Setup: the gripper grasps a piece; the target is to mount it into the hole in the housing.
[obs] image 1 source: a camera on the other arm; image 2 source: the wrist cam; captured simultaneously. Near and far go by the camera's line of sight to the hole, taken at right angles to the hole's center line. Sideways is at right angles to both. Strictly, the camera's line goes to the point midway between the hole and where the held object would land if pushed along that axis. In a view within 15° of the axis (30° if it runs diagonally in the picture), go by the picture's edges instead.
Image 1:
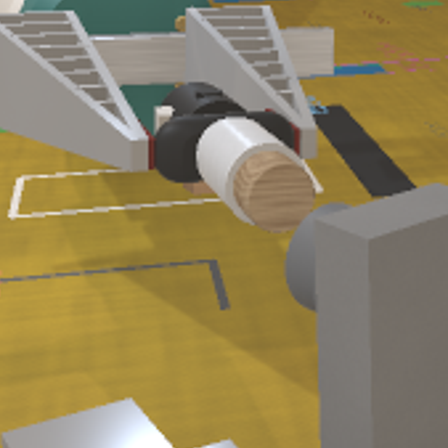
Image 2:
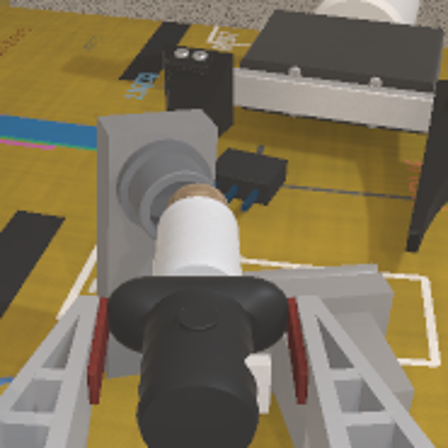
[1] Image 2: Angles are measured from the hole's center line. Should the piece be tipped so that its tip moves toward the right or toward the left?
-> Its tip should move toward the left.
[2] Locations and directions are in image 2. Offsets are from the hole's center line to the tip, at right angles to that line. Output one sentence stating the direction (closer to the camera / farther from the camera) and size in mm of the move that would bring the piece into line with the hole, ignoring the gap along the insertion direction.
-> Move it 6 mm farther from the camera.
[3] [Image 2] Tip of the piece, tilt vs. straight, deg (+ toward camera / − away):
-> -10°
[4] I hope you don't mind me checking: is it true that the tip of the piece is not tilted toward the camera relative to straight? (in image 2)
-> Yes
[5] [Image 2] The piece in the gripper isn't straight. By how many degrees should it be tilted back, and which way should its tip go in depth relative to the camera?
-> 10°, tip toward the camera
